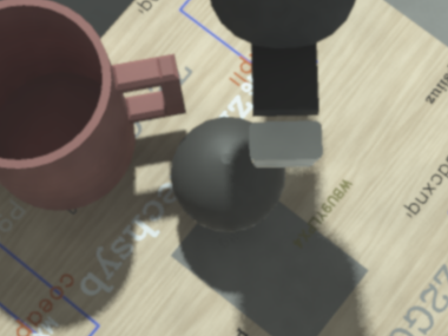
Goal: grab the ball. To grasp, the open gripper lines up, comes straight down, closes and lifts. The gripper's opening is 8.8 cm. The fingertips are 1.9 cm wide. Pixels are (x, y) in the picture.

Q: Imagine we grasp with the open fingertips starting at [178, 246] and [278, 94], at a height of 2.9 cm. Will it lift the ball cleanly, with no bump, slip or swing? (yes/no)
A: yes
